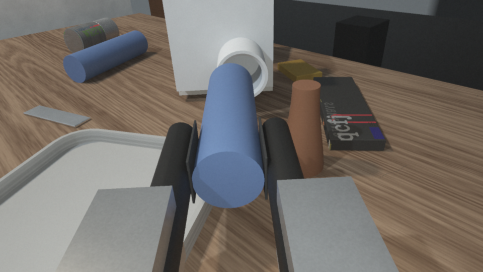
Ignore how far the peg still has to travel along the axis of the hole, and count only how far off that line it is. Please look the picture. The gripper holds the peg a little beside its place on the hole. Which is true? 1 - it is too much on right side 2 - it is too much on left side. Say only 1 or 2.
2
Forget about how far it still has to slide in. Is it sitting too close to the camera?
Yes
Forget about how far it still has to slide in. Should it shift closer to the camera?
No
